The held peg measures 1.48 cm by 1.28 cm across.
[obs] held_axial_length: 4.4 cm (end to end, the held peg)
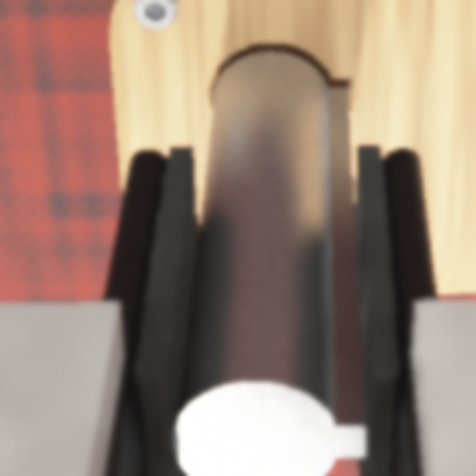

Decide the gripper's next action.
It's lined up and straight, so slide it straight in.
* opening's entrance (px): (272, 95)
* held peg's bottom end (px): (271, 100)
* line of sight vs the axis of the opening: 36°
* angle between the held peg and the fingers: 0°
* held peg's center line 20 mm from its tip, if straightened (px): (266, 228)
